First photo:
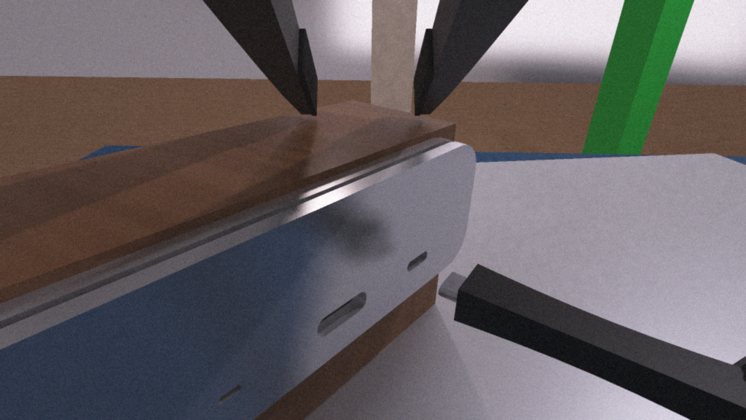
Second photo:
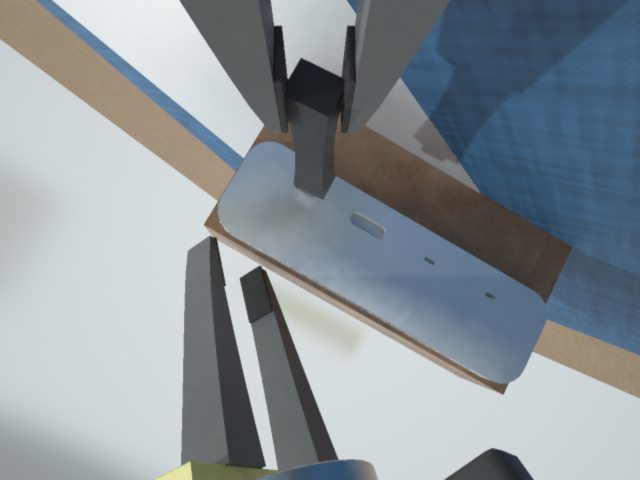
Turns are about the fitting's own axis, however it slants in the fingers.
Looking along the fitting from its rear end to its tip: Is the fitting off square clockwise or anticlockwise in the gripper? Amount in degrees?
clockwise, 28°
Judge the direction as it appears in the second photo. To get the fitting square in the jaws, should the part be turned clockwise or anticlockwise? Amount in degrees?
anticlockwise, 28°
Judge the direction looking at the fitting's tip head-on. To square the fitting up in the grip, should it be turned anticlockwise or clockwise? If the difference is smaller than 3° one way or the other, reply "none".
clockwise
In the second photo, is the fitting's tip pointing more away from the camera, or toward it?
away
